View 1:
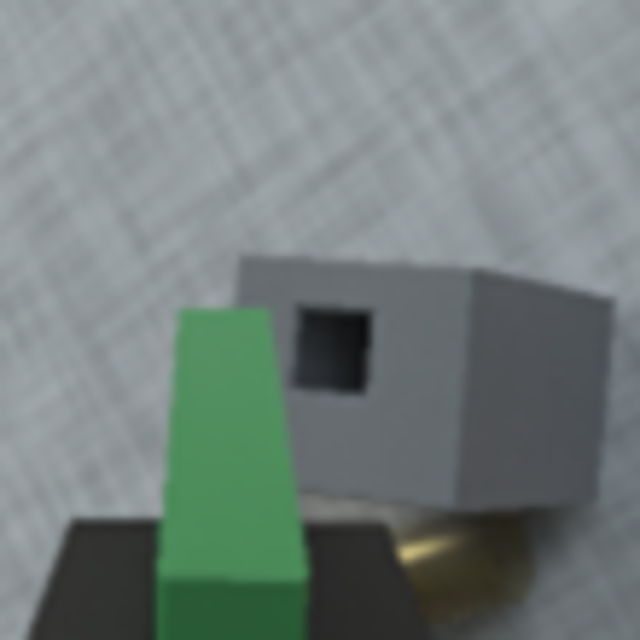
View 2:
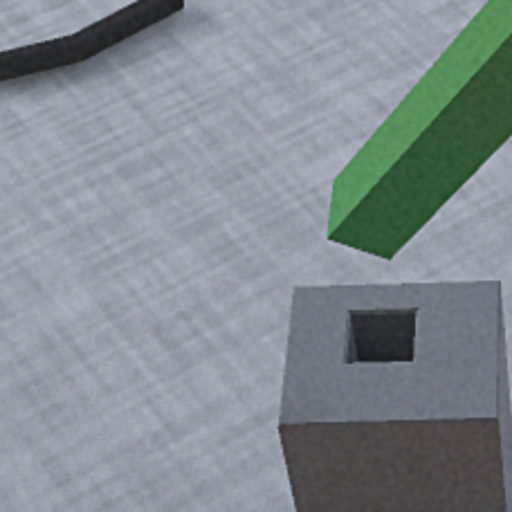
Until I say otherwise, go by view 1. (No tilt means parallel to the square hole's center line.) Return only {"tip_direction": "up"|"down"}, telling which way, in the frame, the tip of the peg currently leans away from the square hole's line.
{"tip_direction": "up"}
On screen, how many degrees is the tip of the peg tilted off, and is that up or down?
13°, up
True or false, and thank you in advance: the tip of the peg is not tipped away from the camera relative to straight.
False
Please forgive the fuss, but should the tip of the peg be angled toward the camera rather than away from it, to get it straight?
Yes
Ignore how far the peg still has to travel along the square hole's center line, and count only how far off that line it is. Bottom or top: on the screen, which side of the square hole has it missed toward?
bottom
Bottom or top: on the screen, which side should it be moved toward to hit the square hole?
top
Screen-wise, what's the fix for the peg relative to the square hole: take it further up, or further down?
Take it further up on the screen.
